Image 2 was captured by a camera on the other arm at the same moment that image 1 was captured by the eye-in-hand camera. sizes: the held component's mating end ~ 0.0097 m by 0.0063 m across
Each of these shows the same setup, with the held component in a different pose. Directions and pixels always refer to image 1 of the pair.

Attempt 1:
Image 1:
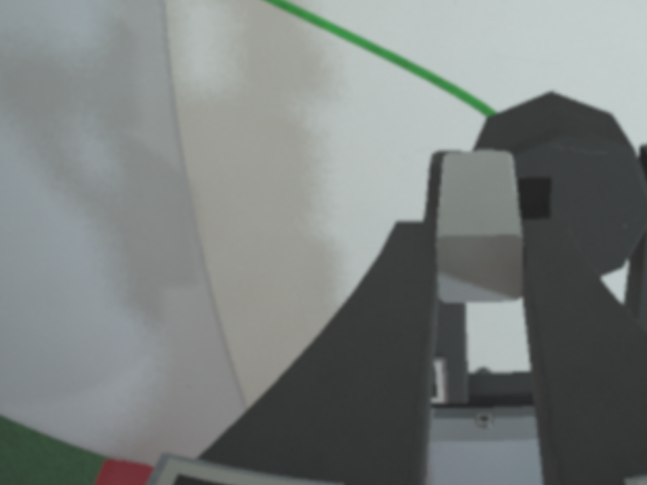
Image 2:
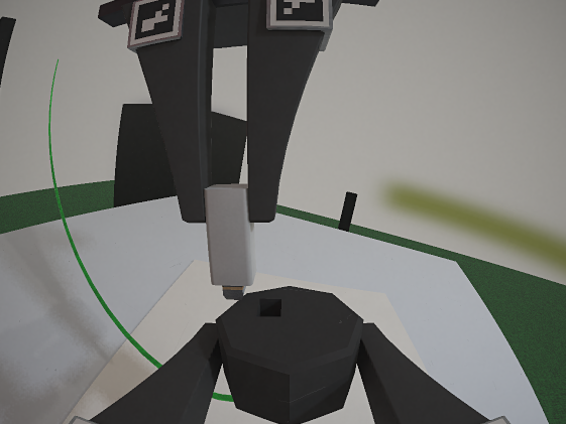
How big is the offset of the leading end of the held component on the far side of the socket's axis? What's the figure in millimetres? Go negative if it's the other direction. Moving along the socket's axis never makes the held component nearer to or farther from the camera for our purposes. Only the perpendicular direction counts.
-8.8
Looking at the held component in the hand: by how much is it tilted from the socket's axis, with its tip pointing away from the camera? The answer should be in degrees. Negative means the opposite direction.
0
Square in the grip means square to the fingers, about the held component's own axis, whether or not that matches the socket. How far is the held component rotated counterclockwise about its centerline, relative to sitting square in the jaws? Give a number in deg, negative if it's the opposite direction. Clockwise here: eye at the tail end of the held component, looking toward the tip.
0
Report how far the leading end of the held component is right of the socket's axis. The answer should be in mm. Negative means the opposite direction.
-10.6
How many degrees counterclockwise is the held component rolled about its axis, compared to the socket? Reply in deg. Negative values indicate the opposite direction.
0
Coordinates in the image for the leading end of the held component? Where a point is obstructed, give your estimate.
(478, 168)
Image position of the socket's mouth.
(534, 199)

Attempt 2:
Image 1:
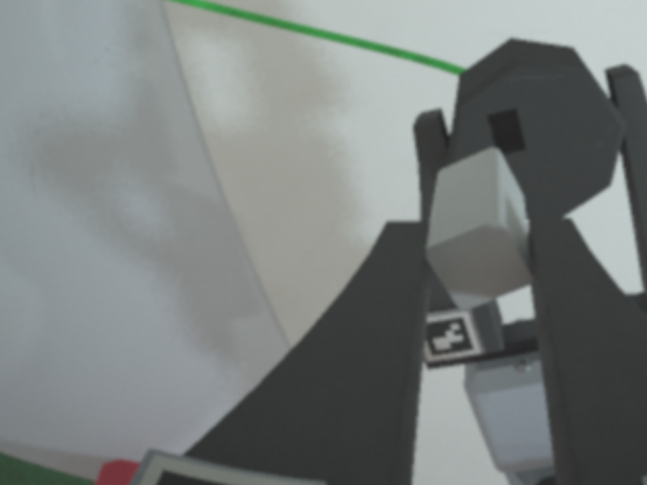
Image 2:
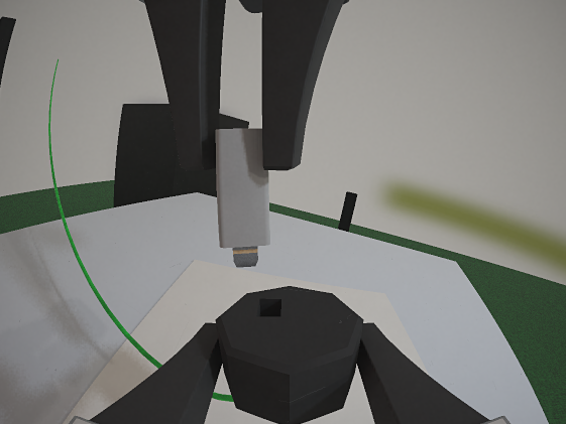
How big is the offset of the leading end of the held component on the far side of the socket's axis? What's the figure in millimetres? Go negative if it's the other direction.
2.6
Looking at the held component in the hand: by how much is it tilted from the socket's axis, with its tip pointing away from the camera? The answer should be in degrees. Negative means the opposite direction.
1
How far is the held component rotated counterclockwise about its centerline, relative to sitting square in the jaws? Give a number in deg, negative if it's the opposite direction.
25
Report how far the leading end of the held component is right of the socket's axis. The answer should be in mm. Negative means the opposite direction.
-5.9
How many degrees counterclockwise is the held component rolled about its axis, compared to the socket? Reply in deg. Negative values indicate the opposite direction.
12
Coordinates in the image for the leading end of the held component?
(481, 173)
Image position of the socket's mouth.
(506, 132)

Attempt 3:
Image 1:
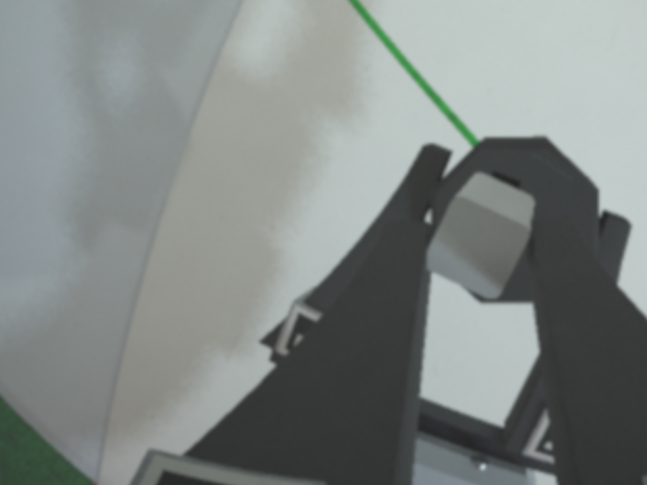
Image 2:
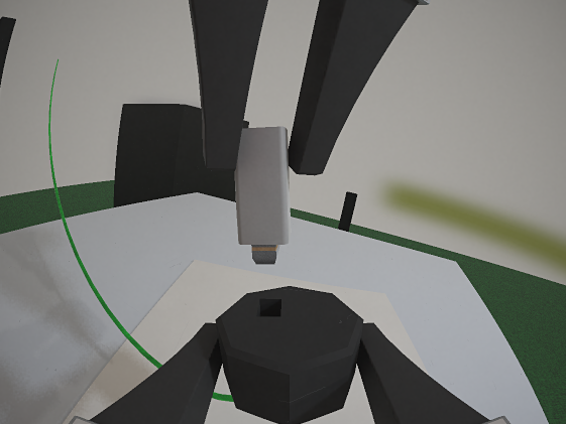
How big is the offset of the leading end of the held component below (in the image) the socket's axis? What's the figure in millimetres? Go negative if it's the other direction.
-0.1
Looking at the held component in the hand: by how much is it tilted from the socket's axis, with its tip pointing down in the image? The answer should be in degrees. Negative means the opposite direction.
1
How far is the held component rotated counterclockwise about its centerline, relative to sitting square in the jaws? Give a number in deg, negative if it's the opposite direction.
-26
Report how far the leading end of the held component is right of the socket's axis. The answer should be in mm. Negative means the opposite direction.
-0.2
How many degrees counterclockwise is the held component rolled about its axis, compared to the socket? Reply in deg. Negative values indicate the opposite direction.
-3
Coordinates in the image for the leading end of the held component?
(494, 208)
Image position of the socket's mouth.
(499, 196)
